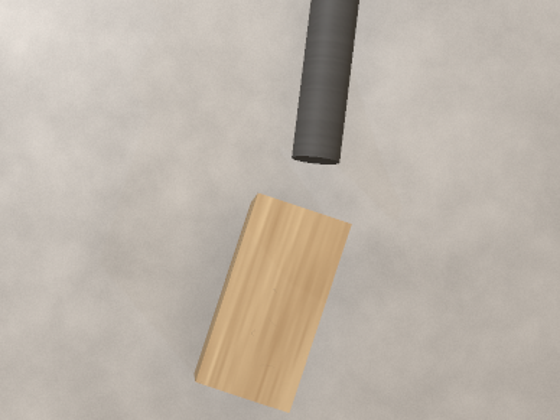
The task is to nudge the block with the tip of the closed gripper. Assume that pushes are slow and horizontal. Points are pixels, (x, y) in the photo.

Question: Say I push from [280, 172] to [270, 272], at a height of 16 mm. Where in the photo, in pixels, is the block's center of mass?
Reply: [269, 302]

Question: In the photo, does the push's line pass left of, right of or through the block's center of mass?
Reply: Through it

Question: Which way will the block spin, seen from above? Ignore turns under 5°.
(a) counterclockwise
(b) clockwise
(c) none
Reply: c
